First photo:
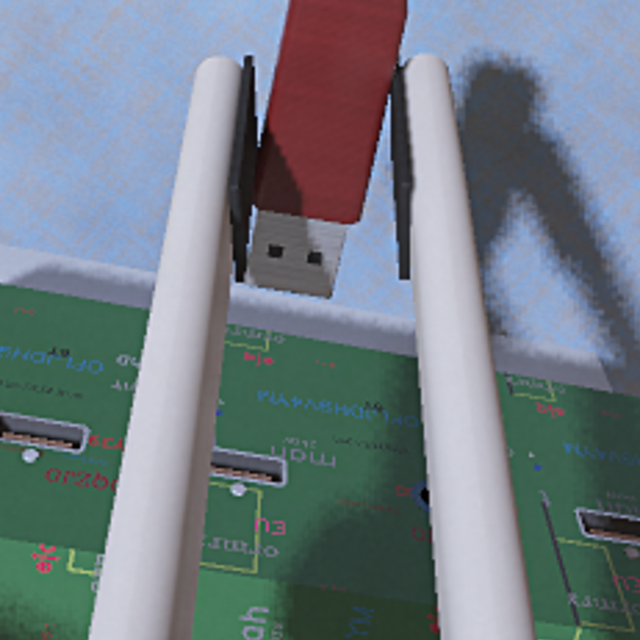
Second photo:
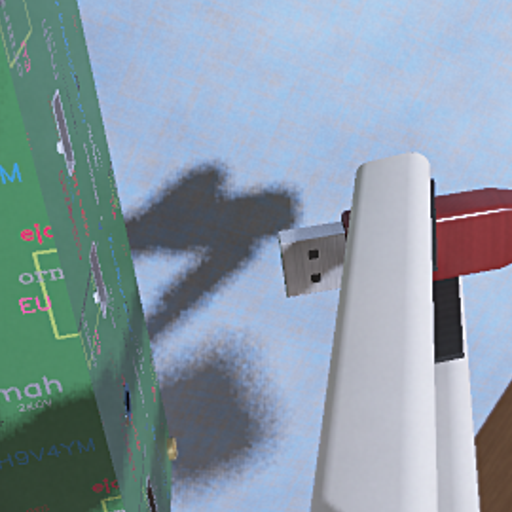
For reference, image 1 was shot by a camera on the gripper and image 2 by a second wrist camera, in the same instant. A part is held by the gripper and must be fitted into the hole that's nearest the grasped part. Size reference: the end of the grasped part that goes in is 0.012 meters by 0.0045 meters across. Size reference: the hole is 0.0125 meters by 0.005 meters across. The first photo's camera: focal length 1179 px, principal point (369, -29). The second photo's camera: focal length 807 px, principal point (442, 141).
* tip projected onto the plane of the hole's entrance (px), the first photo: (239, 485)
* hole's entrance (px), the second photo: (98, 279)
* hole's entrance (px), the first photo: (240, 465)
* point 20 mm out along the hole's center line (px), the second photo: (214, 261)
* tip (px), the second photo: (282, 264)
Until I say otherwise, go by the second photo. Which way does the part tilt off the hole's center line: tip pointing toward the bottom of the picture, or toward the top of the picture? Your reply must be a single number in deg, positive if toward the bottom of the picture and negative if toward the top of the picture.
1
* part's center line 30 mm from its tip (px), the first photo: (332, 77)
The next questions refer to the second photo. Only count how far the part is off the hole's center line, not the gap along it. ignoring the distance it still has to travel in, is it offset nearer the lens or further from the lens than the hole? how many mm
nearer the lens, 3 mm
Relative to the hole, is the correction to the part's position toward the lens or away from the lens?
Away from the lens
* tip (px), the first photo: (287, 284)
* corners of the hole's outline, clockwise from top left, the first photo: (199, 447), (283, 461), (282, 484), (196, 470)
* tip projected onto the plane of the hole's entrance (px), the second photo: (96, 294)
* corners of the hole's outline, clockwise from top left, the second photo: (93, 242), (106, 299), (104, 316), (90, 258)
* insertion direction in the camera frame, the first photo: [-0.23, 0.95, 0.23]
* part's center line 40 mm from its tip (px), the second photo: (489, 228)
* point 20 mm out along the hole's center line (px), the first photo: (269, 344)
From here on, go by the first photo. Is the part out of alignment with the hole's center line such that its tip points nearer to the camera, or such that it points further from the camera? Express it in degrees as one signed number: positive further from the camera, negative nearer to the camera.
0
